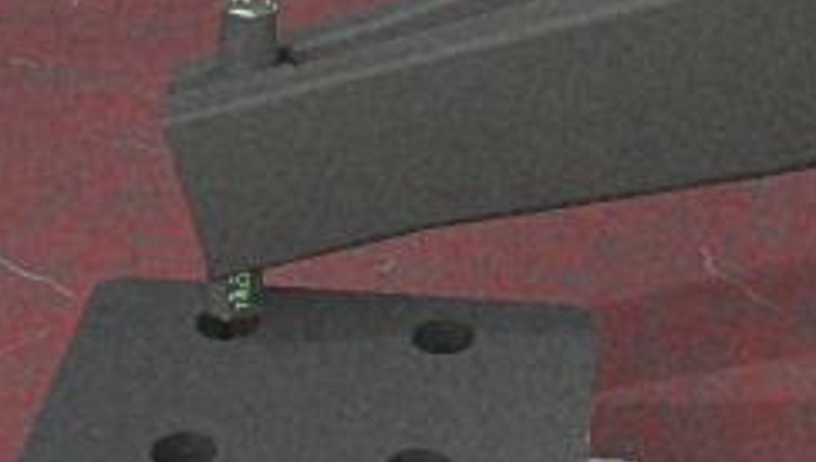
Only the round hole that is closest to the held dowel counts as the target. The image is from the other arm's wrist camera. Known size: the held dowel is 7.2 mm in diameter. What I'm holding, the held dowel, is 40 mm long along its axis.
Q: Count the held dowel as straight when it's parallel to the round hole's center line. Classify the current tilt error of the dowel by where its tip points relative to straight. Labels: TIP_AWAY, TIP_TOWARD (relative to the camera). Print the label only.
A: TIP_TOWARD
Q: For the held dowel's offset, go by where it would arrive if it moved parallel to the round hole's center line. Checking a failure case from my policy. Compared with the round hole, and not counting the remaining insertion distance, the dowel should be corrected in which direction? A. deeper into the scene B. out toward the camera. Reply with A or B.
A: B
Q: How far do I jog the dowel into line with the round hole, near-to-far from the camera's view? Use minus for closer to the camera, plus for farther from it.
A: -1 mm
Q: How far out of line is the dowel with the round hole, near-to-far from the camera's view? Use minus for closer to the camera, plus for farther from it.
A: +1 mm
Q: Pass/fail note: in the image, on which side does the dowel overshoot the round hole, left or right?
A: Right
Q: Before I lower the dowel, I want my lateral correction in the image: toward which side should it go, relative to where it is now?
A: The left.
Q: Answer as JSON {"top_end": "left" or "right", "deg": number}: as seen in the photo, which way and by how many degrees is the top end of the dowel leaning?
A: {"top_end": "right", "deg": 5}
